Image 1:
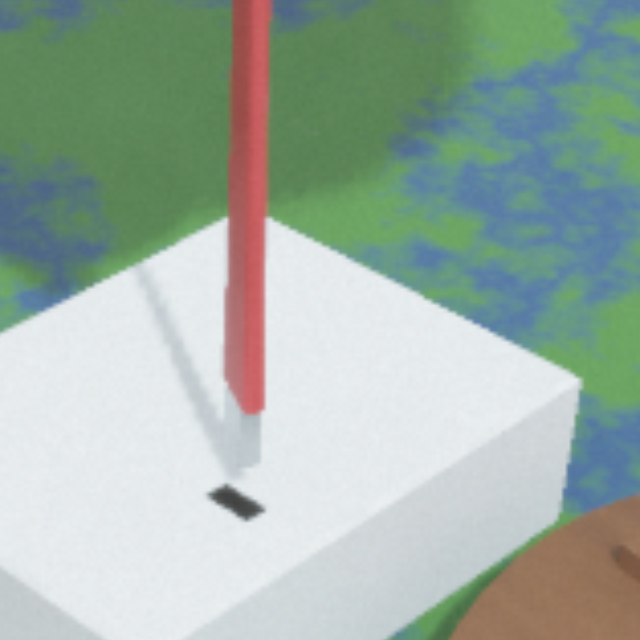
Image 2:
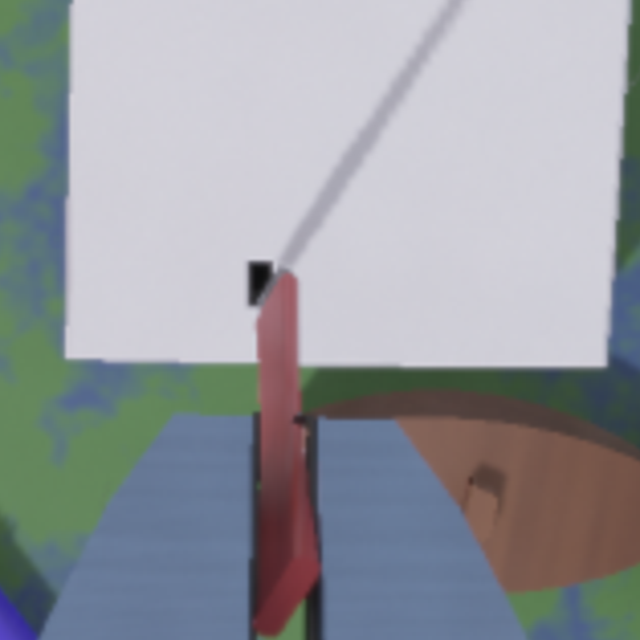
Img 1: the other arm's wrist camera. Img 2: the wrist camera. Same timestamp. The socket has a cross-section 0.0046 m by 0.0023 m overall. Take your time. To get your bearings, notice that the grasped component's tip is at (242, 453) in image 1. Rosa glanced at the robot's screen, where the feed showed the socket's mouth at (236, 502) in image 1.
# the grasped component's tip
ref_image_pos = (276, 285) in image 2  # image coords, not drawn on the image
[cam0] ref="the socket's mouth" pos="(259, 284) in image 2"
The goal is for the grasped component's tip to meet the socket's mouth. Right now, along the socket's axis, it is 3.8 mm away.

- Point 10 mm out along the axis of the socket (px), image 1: (241, 404)
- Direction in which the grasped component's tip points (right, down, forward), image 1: [0.02, 0.77, 0.64]
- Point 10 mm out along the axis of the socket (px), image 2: (264, 311)
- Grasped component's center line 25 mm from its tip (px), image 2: (278, 359)
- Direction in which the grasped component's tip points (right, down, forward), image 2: [-0.02, -0.12, 0.99]
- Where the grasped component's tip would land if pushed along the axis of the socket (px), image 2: (274, 275)
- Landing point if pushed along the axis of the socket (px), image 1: (240, 489)
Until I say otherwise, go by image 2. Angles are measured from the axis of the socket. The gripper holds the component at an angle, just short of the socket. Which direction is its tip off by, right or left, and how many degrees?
Right, 2 degrees
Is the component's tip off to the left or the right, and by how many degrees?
The right, 2°
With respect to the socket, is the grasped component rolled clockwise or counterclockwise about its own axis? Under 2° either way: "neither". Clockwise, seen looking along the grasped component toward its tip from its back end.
Clockwise
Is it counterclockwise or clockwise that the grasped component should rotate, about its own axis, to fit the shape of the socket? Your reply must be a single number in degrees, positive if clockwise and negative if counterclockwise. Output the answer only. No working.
-28
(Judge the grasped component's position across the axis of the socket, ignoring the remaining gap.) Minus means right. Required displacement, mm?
1.6 mm
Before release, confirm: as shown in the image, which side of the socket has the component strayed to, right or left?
Right
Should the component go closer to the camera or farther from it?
Farther
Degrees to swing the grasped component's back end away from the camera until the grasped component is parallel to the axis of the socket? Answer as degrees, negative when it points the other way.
0
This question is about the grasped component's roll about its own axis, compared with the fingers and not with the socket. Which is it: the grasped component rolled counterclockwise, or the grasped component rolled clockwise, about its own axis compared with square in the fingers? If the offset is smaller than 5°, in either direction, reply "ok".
Clockwise
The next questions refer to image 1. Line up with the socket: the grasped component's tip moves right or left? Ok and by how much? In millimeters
0.3 mm left
